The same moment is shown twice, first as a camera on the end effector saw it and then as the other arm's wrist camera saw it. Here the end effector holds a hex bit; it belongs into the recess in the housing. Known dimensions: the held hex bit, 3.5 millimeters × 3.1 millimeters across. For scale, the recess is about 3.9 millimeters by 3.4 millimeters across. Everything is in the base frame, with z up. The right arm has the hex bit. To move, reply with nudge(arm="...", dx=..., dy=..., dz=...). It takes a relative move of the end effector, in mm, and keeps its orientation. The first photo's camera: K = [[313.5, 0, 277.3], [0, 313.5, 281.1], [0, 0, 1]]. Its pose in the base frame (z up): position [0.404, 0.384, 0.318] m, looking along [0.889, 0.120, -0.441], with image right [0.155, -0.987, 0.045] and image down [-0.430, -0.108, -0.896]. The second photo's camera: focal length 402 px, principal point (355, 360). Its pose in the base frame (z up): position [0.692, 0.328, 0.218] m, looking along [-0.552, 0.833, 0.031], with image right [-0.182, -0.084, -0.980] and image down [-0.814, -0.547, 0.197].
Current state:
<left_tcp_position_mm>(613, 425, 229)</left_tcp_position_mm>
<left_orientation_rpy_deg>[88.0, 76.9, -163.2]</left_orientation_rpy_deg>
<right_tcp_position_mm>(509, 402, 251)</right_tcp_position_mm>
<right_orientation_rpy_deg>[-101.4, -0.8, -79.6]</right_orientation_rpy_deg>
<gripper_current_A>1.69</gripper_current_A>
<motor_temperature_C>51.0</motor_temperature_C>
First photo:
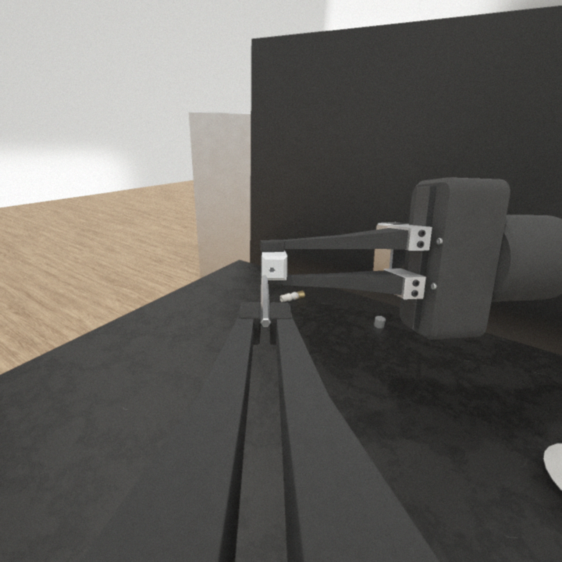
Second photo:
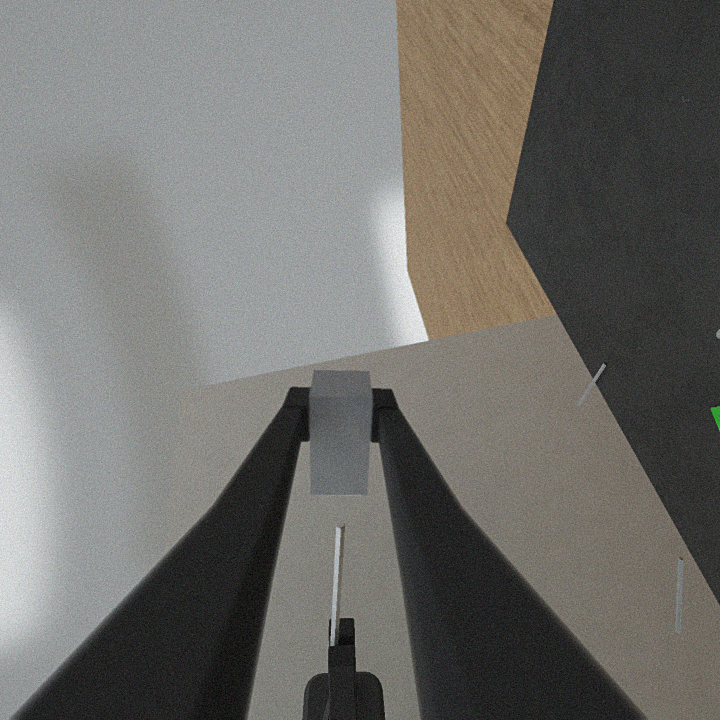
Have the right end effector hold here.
nudge(arm="right", dx=0, dy=0, dz=0)
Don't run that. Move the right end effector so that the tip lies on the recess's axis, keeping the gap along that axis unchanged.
nudge(arm="right", dx=1, dy=-5, dz=0)
